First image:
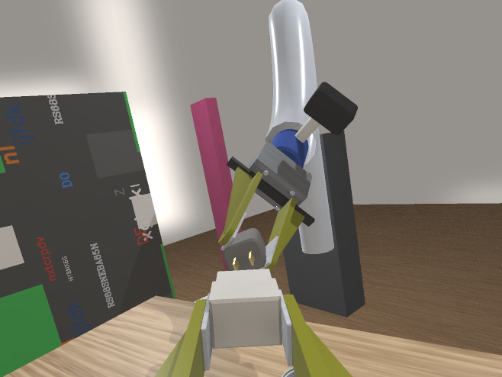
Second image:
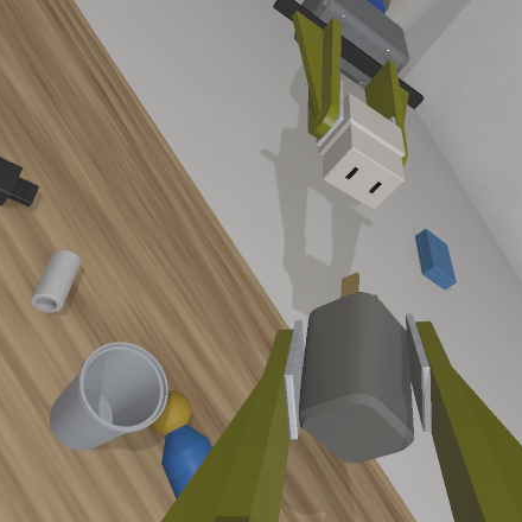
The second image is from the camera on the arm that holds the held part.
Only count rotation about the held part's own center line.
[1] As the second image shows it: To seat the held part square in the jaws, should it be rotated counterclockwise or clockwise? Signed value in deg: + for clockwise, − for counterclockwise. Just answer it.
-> +30
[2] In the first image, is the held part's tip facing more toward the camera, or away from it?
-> Toward
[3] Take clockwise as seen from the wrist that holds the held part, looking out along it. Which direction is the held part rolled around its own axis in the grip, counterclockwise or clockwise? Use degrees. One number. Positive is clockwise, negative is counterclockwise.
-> -30
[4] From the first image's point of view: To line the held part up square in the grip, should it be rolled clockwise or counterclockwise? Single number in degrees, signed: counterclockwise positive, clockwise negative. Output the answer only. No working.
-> +30
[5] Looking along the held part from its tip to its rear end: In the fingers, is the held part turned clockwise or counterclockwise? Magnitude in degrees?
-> Clockwise, 30°
